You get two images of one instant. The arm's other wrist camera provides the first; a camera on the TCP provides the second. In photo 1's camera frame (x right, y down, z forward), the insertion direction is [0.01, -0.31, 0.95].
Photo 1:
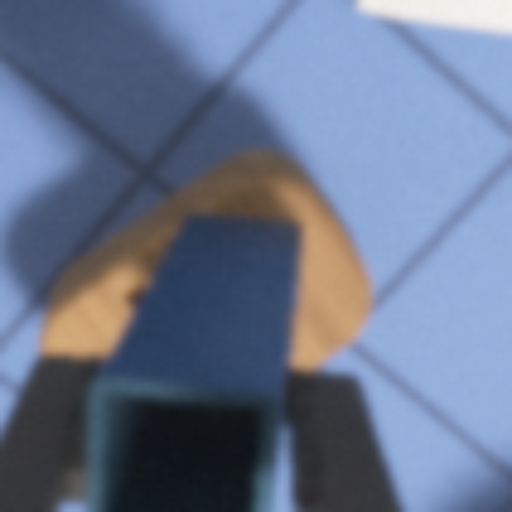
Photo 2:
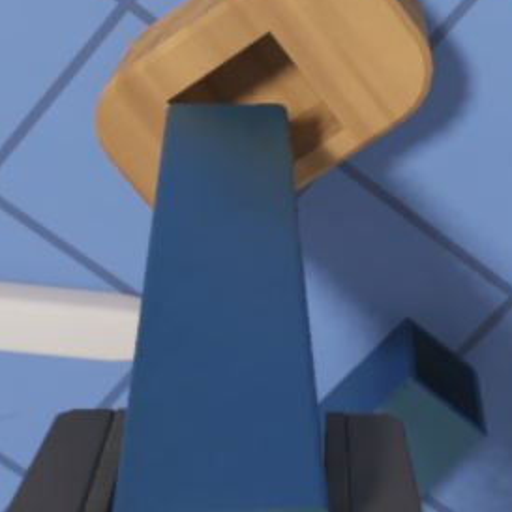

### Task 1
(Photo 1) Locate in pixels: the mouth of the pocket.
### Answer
[209, 311]
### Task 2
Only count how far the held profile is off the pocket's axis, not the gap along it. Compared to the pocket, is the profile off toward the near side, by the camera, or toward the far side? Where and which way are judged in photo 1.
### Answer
Toward the near side, 6.6 mm.
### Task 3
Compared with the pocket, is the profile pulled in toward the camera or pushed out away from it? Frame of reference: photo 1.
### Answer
Pulled in
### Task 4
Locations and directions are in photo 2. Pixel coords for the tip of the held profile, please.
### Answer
[226, 157]
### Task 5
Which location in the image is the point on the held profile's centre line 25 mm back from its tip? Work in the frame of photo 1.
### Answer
[228, 316]
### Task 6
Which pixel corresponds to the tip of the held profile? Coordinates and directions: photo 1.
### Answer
[241, 274]
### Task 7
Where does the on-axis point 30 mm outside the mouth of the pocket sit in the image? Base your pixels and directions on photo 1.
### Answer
[212, 375]
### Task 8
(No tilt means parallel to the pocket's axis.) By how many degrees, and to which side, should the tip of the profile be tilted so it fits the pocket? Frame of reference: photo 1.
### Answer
6° to the left
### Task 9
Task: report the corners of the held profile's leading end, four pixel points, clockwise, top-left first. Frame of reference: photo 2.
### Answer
[166, 103], [287, 103], [284, 209], [166, 211]
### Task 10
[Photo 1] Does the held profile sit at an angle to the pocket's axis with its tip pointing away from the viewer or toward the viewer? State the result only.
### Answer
away
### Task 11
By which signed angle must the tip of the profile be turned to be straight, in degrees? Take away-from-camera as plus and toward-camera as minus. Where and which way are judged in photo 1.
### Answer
-3°
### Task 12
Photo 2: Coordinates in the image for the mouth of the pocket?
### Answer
[256, 115]
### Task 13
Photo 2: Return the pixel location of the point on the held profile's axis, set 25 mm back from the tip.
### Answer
[225, 240]
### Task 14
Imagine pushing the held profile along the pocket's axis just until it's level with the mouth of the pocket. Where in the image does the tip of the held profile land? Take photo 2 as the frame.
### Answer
[227, 153]
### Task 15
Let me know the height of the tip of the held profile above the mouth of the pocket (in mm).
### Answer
1.6
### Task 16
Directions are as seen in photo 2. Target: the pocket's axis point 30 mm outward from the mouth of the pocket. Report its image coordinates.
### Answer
[236, 202]
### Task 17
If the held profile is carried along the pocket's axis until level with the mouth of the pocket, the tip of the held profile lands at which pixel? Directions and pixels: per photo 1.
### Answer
[240, 272]
